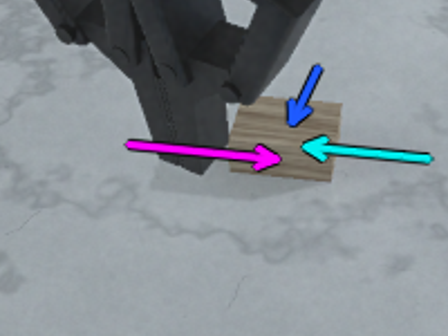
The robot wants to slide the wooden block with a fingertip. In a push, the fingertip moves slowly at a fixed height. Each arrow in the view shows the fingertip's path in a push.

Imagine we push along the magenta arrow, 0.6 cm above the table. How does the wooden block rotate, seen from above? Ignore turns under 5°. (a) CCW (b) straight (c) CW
a

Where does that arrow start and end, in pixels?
From (129, 144) to (275, 159)
